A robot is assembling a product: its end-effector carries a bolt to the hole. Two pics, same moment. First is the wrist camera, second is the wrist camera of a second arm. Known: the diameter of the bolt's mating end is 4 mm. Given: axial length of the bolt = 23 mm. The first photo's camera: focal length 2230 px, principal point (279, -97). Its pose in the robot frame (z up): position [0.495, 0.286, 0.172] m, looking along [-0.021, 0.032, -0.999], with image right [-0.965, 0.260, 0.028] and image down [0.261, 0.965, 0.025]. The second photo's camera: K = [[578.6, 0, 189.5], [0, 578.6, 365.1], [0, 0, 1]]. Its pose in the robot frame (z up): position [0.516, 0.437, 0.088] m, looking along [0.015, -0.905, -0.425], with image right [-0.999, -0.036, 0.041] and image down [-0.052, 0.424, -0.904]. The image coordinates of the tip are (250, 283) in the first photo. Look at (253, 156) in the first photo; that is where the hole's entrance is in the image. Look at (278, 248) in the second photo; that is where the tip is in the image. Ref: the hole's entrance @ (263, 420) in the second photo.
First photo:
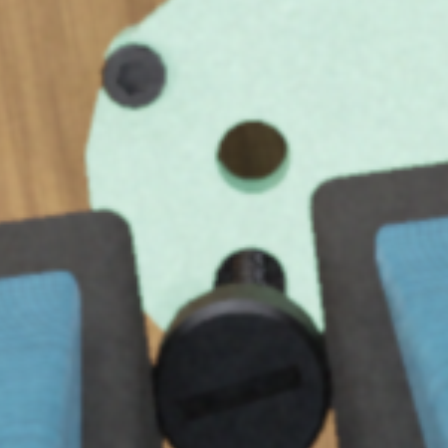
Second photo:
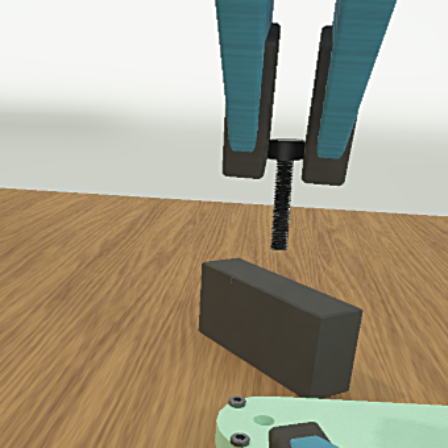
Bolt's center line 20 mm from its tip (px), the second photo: (285, 153)
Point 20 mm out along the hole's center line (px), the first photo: (258, 201)
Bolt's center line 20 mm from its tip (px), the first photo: (242, 376)
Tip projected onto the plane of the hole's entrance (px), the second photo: (260, 420)
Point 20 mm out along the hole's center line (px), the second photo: (271, 348)
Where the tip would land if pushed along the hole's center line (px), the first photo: (241, 161)

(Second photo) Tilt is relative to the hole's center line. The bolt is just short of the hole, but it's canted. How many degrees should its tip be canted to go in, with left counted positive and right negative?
+2°

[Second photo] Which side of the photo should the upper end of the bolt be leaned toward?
The right.
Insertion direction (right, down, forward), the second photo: [-0.04, 0.90, 0.43]

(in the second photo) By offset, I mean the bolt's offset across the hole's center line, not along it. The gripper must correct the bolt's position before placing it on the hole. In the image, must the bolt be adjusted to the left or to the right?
To the right

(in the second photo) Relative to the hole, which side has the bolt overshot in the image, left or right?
Left
